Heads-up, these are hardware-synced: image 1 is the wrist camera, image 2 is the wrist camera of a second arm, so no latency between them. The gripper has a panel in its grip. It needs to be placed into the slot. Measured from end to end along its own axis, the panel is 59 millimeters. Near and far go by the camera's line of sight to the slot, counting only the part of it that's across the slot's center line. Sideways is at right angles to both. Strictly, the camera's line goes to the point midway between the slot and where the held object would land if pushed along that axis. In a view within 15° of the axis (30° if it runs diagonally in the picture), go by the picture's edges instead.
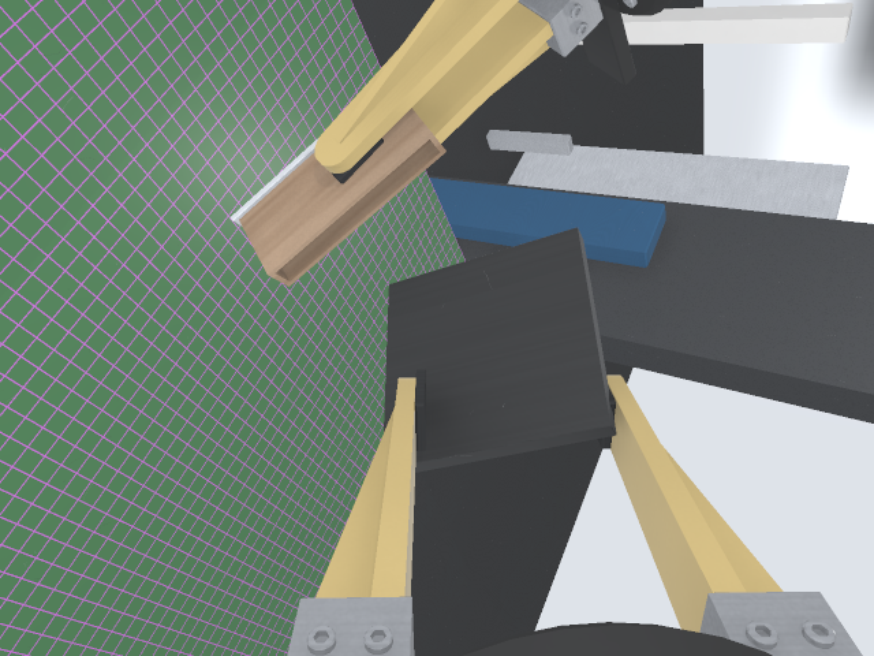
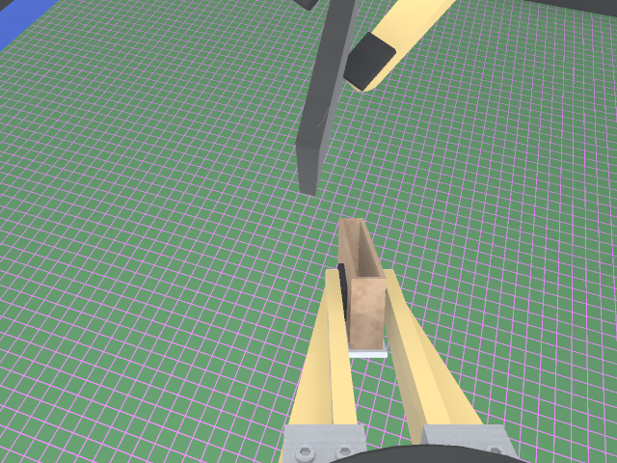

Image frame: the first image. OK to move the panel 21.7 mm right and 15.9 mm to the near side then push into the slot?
Not yet. That move goes the wrong way. Swing the panel's tail end 26° right and 11° to the far side, pivoting on its leading end. Twist it 3° counterclockwise, as seen from its tail end. Shift the panel 21.7 mm left and 15.9 mm to the near side. Then push it straight in.

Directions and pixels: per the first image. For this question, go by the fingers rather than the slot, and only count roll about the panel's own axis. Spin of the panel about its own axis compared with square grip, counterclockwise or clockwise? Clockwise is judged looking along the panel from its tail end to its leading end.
Counterclockwise

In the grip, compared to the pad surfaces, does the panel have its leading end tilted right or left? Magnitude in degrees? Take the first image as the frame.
0°

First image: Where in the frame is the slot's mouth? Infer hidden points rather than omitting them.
(356, 213)

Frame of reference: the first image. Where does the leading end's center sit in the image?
(482, 262)

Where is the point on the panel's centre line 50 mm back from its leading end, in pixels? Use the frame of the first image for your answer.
(491, 419)

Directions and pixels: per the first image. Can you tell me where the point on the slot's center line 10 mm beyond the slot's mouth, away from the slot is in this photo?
(371, 236)

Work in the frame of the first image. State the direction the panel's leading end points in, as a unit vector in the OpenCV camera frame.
[-0.01, -0.84, 0.55]

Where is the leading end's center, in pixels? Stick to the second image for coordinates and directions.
(307, 175)

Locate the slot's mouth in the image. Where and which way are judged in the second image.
(358, 243)

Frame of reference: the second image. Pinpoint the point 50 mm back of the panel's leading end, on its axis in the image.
(343, 26)

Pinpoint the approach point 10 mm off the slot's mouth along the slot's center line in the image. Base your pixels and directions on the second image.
(359, 216)

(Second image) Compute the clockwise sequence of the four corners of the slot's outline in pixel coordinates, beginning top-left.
(342, 219), (359, 219), (380, 276), (356, 276)

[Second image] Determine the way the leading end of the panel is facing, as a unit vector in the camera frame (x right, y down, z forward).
[-0.23, 0.97, -0.12]

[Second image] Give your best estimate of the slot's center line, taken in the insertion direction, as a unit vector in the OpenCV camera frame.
[0.00, 0.95, 0.31]

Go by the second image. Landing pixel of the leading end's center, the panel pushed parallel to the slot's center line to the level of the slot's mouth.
(307, 263)

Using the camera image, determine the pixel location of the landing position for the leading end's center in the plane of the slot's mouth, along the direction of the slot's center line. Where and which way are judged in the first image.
(434, 198)

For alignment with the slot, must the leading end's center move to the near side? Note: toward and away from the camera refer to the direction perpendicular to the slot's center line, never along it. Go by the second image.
No

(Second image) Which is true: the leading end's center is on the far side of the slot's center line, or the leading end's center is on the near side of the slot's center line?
Near side
